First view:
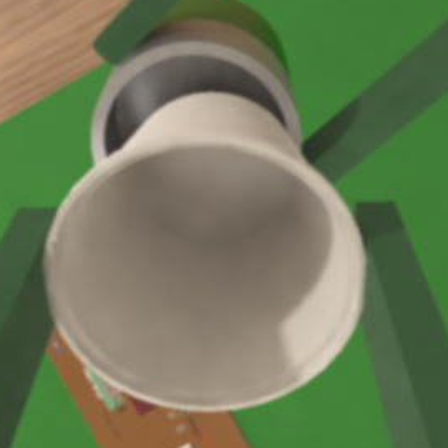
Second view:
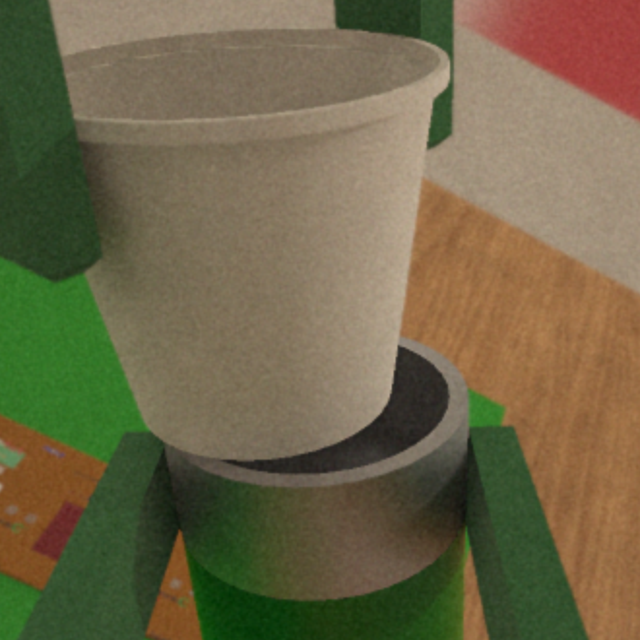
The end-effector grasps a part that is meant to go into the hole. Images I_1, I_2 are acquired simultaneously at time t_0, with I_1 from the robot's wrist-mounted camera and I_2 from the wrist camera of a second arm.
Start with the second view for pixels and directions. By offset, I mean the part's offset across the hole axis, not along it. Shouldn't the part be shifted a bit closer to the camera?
Yes
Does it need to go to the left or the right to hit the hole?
right
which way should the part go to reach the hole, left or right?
right
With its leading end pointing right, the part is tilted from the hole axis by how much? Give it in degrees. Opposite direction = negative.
0
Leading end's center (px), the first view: [213, 174]
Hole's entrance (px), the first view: [196, 145]
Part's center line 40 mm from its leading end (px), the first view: [206, 278]
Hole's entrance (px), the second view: [314, 395]
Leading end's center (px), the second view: [267, 389]
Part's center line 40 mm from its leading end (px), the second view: [232, 87]
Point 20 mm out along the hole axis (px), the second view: [303, 257]
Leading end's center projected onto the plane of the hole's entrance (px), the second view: [267, 390]
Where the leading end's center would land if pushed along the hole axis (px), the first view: [213, 173]
